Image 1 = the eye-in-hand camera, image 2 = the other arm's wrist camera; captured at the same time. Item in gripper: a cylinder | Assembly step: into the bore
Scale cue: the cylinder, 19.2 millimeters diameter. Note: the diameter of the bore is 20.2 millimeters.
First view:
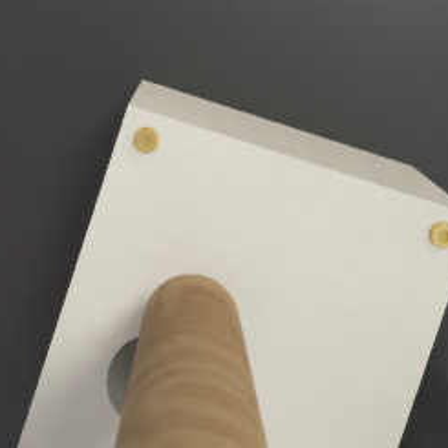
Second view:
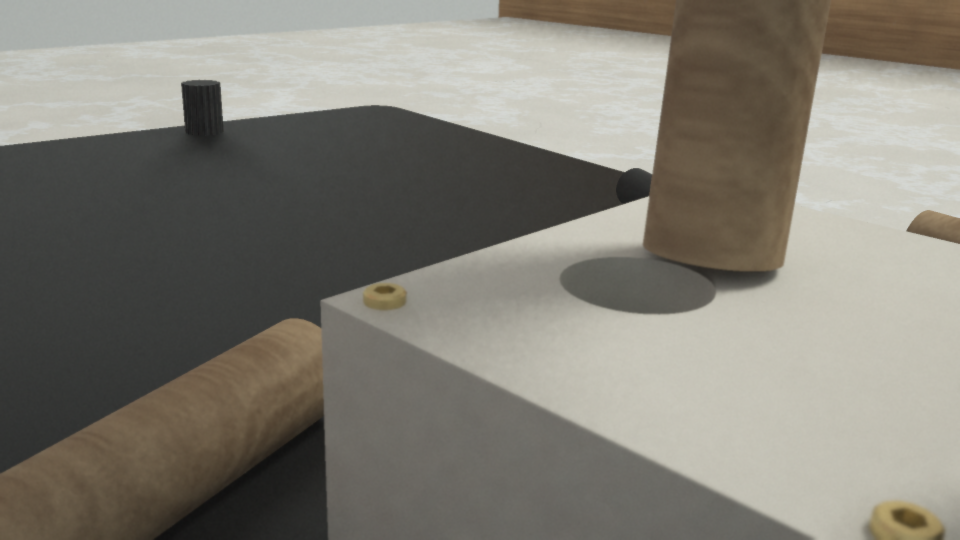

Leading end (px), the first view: (190, 323)
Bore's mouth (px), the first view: (156, 382)
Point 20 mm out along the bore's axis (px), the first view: (151, 439)
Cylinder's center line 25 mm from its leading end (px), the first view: (190, 367)
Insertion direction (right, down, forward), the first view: [0.00, -0.03, 1.00]
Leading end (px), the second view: (712, 253)
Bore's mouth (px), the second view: (636, 283)
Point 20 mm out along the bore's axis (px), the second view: (652, 132)
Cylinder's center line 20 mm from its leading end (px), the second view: (735, 108)
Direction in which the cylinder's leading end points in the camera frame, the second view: [-0.09, 0.97, 0.24]
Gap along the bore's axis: 1.6 mm
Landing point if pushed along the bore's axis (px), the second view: (710, 263)
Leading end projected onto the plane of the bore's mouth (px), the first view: (190, 320)
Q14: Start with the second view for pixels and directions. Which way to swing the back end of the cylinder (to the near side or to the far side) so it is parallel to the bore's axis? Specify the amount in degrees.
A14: 7 degrees to the near side
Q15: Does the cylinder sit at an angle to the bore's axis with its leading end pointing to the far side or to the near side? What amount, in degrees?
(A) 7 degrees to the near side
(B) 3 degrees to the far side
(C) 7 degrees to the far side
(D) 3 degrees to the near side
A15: A
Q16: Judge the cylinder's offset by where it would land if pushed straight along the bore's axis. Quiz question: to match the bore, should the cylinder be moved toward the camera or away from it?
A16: Toward it
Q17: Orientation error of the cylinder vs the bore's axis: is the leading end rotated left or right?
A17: Left
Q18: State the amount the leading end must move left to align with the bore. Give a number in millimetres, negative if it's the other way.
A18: 9.4
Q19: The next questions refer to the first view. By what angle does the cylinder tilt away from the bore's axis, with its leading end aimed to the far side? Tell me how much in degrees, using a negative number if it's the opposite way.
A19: 7
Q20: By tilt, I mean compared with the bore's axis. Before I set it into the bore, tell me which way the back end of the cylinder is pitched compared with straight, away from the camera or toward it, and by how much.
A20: Toward the camera by 7°
